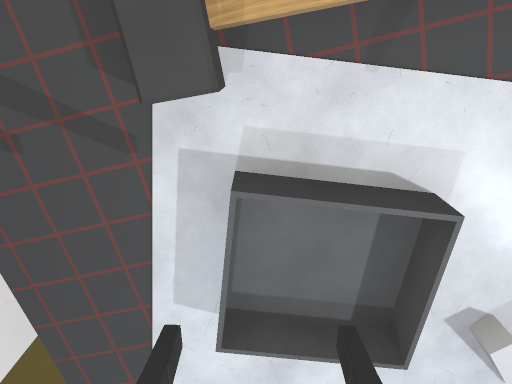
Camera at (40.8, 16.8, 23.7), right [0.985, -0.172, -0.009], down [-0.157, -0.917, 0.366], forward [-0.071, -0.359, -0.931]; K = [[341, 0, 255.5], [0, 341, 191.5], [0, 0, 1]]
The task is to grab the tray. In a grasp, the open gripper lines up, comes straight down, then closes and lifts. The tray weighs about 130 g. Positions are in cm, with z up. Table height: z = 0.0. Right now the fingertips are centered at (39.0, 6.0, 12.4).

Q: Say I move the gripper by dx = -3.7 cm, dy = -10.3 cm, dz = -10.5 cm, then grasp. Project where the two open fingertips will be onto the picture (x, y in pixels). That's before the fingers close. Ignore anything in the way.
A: (196, 341) and (275, 341)

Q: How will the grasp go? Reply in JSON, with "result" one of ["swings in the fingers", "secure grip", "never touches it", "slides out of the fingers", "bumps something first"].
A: {"result": "bumps something first"}
